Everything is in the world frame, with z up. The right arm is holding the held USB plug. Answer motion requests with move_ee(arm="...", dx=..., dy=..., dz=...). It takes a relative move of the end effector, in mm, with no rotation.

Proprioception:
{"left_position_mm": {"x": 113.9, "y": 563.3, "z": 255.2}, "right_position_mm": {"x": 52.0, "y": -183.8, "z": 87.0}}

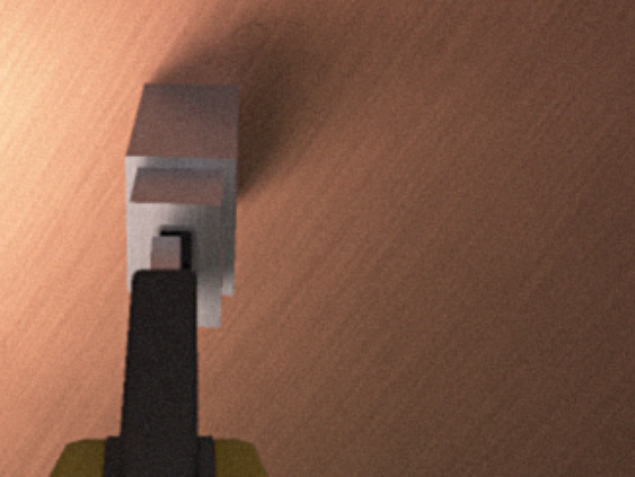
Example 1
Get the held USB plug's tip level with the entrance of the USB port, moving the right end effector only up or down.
move_ee(arm="right", dx=0.0, dy=0.0, dz=-0.9)
